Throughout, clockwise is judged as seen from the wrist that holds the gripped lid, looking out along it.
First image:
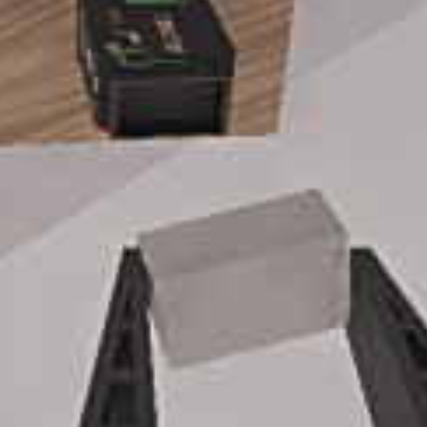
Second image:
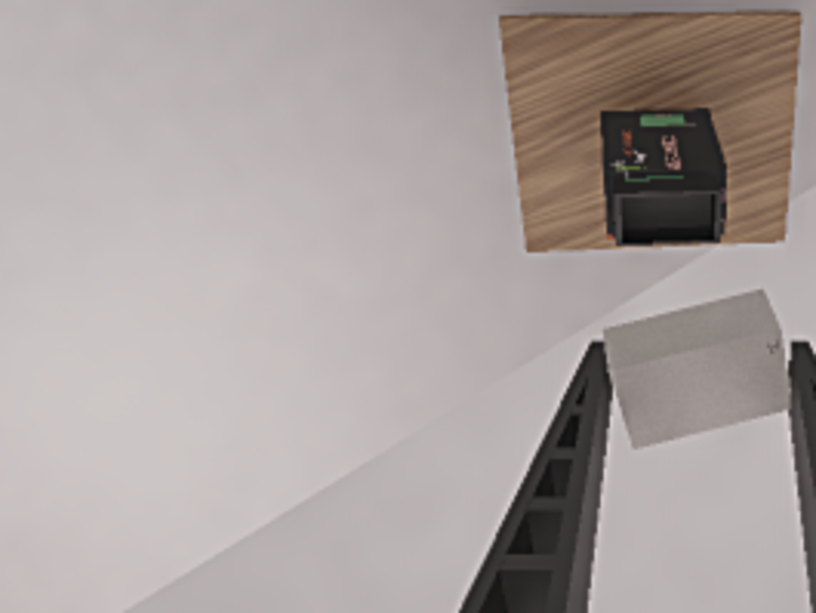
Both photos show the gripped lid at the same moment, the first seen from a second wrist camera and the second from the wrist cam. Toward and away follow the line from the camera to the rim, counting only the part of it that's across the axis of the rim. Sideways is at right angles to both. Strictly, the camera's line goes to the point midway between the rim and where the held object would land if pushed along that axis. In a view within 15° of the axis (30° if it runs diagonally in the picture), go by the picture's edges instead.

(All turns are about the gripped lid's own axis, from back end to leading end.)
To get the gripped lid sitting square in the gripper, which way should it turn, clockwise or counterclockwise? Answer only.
clockwise
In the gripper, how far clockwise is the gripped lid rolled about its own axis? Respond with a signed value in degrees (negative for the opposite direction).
-11
